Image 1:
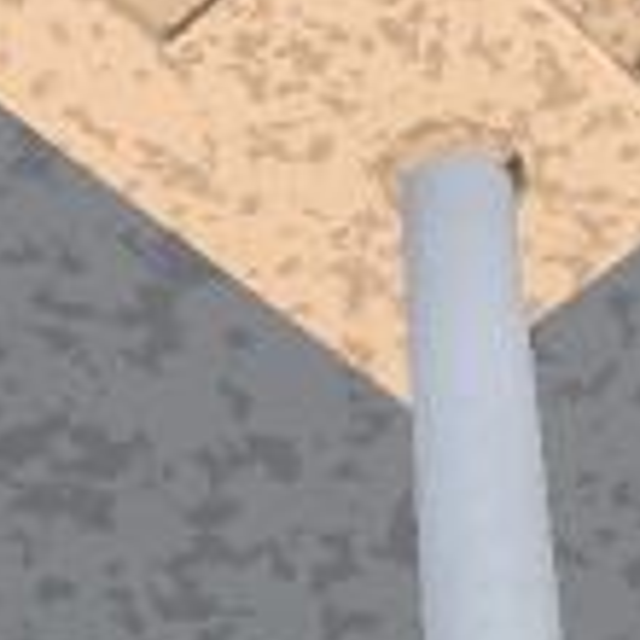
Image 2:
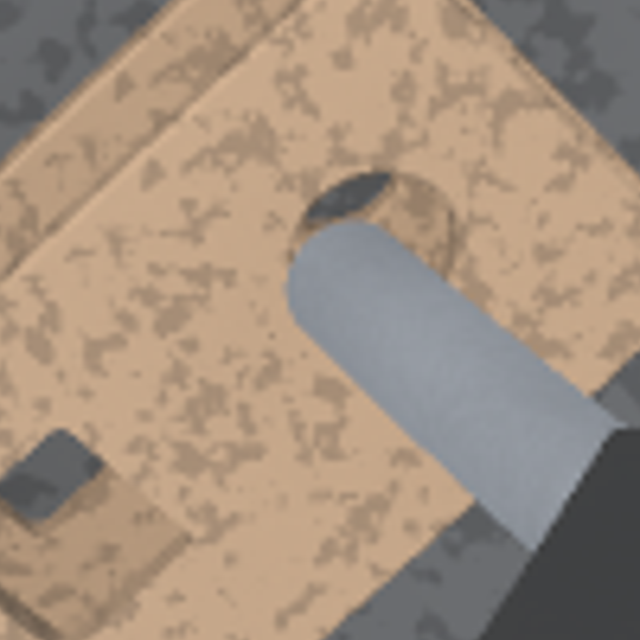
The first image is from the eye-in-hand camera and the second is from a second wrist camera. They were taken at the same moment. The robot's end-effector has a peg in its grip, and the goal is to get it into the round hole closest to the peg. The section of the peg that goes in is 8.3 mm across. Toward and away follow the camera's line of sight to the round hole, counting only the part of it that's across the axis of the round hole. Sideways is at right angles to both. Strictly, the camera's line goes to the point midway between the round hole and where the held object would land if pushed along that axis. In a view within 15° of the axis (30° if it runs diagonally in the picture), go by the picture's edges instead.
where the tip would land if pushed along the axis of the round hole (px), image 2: x=327, y=249
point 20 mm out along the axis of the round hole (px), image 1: x=447, y=358
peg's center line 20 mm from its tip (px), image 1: x=473, y=401
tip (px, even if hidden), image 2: x=340, y=277
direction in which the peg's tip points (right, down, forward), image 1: [-0.10, -0.71, 0.70]
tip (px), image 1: x=456, y=181
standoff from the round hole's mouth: 4.4 mm
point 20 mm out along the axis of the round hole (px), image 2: x=450, y=391

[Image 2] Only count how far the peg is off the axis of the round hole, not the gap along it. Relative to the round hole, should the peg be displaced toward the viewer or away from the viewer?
Away from the viewer

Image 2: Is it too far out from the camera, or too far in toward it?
Too far in toward the camera, 1.9 mm.
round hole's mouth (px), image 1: x=450, y=181
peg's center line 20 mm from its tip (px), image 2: x=471, y=394
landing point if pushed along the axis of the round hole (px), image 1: x=457, y=145
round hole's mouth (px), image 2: x=378, y=253

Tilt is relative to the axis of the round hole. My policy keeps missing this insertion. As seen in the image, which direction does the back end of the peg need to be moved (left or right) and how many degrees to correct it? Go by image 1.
Left, 4.0 degrees

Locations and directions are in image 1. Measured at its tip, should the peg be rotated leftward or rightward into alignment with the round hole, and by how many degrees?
Rightward, 4.0°

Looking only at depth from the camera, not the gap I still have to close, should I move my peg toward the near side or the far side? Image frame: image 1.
Toward the far side.
